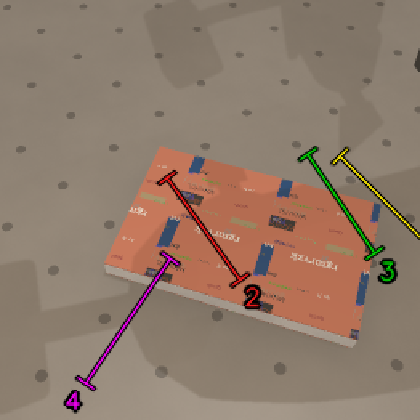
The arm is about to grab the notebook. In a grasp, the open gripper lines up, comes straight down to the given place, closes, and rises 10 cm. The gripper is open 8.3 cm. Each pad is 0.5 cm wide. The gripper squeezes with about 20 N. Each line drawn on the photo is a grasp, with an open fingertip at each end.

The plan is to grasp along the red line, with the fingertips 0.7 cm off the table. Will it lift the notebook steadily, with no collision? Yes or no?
No
